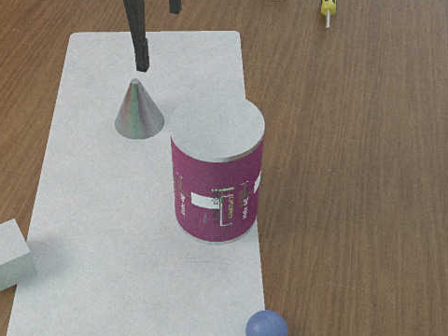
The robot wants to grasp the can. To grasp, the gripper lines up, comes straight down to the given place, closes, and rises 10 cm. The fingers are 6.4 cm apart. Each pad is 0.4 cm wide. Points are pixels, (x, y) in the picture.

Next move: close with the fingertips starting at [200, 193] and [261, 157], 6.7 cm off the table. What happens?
A finger hits the can on the way in.
